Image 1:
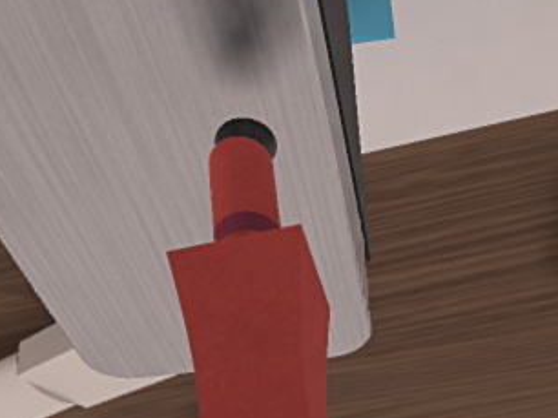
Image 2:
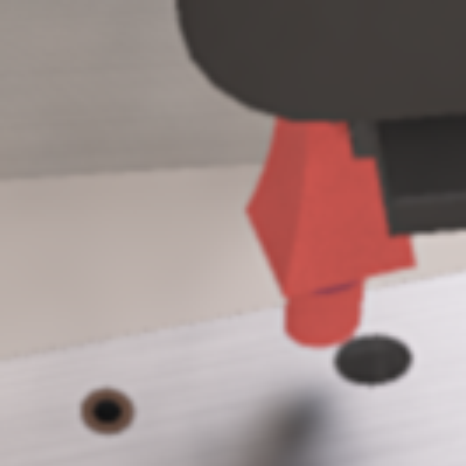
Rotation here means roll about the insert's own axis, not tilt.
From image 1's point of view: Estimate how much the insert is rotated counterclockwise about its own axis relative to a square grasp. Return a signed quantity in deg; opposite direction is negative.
+11
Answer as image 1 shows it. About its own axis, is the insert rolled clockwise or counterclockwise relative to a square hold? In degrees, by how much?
11 deg counterclockwise
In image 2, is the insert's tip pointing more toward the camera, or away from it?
Away
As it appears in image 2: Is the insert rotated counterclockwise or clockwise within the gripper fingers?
Counterclockwise
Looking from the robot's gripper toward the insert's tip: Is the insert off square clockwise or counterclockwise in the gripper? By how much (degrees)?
11 deg counterclockwise
